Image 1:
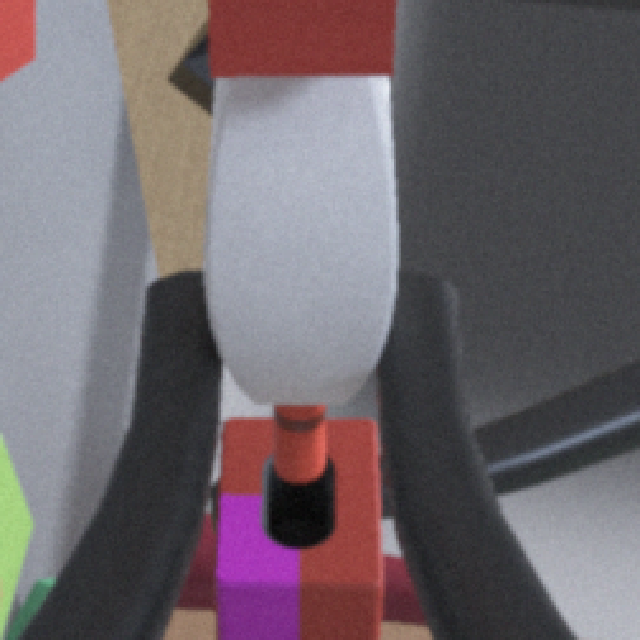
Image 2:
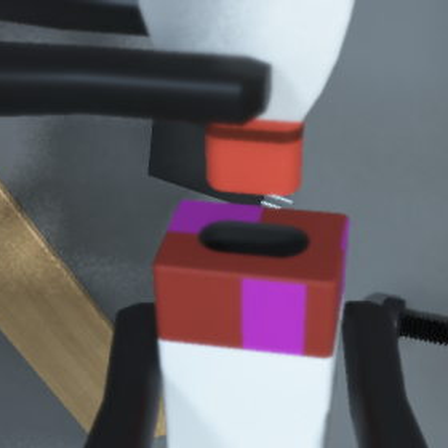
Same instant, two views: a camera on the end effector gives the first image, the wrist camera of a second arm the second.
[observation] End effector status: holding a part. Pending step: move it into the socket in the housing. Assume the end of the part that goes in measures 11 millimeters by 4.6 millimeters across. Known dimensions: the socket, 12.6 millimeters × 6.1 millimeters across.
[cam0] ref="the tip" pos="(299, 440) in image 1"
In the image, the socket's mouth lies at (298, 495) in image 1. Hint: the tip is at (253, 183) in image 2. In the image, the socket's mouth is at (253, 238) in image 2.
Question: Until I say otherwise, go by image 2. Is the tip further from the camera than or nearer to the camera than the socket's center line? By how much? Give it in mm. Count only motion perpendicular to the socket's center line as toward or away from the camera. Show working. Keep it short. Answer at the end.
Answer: Image 2: tip at (253, 183), socket at (253, 238)
Image 1: tip at (299, 440), socket at (298, 495)
Let g be the gap along the axis, d the offset away from image 2's camera, and s the offset to the right in image 2
s ≈ 0.0 mm
In image 2 it looks 6.3 mm out along the axis: 0.83 g + 0.55 d = 6.3
In image 1 it looks 0.0 mm across the axis (right is positive): -0.99 d - 0.17 s = 0.0
Solving: g = 7.6 mm, d = 0.0 mm
Final answer: 0.0 mm
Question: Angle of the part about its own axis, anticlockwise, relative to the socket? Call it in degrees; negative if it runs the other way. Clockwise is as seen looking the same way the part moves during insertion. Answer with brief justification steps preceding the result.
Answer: Across its tip, its midline runs from (210, 180) to (298, 187)
Matched to the socket, that would run from (210, 180) to (298, 187)
So it's rolled about 0°
Final answer: 0
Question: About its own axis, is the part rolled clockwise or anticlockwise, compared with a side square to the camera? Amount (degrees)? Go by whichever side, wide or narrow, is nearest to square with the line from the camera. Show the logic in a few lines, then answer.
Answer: Across its tip, its midline runs from (210, 180) to (298, 187)
Square to the camera, that would run from (209, 183) to (298, 183)
So it's rolled about 10° clockwise
Final answer: clockwise, 10°
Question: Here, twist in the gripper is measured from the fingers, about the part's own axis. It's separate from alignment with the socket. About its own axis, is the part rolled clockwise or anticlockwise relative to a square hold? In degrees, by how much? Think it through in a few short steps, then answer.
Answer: Across its tip, its midline runs from (210, 180) to (298, 187)
Square in the fingers, that would run from (210, 180) to (298, 187)
So it's rolled about 0°
Final answer: 0°
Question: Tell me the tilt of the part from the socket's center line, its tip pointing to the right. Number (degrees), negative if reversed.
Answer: 0
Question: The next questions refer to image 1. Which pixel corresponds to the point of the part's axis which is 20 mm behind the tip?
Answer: (300, 273)
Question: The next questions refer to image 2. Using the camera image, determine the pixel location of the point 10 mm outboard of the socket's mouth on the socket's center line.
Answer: (253, 164)
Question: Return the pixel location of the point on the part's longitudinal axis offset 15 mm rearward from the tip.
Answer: (254, 59)
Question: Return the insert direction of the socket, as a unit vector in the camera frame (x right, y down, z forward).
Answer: [0.01, 0.74, 0.67]
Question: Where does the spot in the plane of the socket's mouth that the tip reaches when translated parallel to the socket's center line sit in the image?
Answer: (253, 238)
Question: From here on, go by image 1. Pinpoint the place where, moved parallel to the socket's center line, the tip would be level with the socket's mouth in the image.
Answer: (298, 495)
